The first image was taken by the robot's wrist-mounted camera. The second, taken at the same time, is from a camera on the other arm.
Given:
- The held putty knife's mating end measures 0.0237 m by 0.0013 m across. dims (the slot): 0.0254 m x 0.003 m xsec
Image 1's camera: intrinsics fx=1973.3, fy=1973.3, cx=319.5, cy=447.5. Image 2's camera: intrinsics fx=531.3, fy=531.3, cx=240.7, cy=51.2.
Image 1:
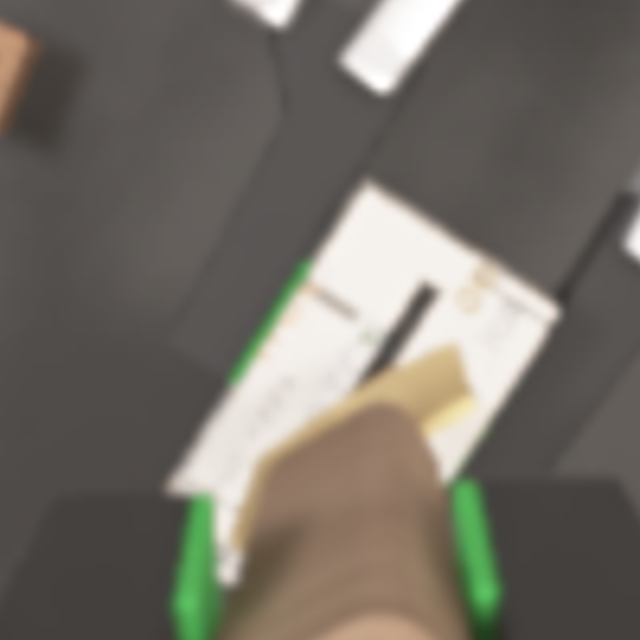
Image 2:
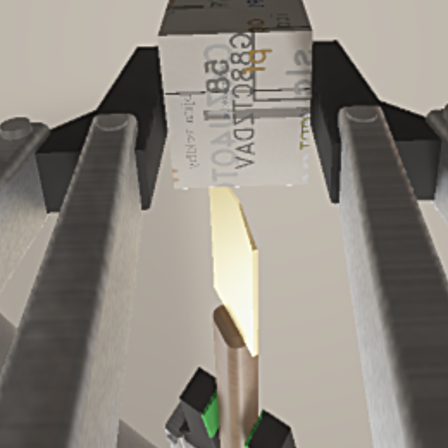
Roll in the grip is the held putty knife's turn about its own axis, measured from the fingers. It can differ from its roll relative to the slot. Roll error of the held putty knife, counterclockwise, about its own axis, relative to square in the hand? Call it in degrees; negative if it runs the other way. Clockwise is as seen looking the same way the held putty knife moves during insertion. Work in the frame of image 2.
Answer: 29
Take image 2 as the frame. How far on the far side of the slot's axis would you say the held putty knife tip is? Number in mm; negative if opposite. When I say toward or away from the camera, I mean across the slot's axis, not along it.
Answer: 0.4
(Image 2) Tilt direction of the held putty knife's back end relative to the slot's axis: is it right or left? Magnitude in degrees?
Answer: Left, 1°
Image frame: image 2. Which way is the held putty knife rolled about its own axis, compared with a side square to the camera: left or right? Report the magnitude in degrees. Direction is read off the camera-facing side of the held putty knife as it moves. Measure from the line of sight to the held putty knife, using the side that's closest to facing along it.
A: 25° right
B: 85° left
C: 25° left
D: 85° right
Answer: A
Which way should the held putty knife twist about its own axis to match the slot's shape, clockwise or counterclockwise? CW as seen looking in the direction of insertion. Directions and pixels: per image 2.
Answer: Counterclockwise
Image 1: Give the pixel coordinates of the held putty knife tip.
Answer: [358, 392]
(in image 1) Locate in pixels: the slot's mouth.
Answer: [373, 377]
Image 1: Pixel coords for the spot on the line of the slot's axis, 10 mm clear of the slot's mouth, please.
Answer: [375, 390]
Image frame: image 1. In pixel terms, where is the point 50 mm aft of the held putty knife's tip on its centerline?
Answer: [351, 485]
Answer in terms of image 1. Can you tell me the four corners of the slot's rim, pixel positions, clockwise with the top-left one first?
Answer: [422, 276], [444, 290], [325, 477], [303, 463]
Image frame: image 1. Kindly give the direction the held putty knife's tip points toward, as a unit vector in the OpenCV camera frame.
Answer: [0.03, -0.18, 0.98]
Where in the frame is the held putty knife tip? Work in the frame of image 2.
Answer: [230, 191]
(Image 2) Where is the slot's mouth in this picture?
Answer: [236, 134]
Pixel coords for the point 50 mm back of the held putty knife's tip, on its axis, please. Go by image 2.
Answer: [235, 328]
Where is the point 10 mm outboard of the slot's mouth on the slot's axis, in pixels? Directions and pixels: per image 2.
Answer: [238, 170]
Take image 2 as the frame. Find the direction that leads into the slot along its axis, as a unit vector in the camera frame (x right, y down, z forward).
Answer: [-0.03, -0.90, -0.44]
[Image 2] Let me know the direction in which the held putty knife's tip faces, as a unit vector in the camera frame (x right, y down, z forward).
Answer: [-0.02, -0.89, -0.46]
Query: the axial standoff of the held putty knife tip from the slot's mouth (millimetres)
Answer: 16.5 mm
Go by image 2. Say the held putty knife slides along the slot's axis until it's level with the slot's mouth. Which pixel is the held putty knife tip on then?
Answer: [227, 134]
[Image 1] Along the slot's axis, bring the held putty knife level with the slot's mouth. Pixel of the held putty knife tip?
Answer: [357, 370]
